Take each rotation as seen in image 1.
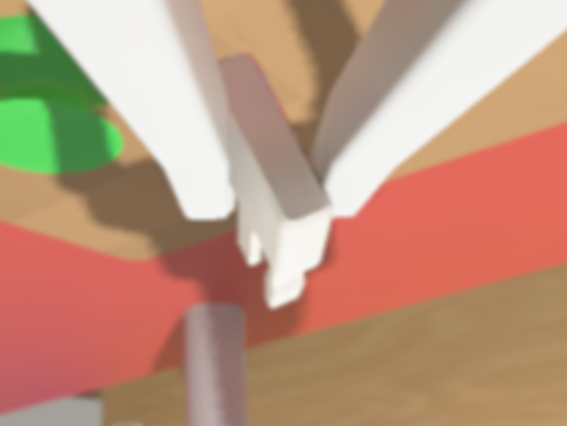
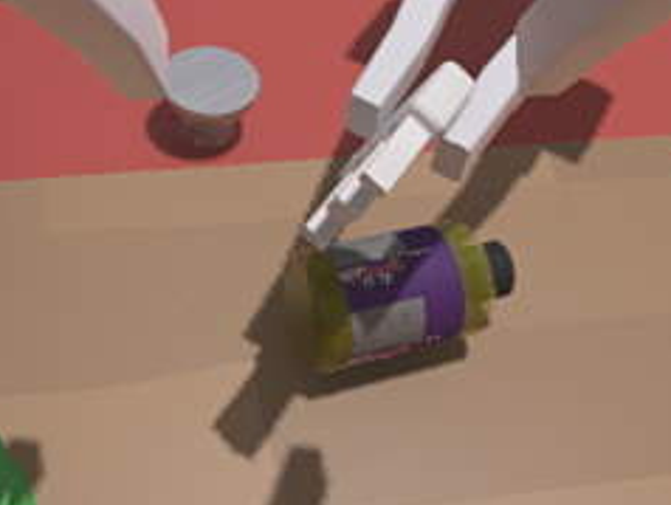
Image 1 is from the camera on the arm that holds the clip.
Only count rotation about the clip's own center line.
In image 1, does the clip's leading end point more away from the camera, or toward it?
away
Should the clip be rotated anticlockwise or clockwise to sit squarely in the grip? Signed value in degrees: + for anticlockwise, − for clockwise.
-23
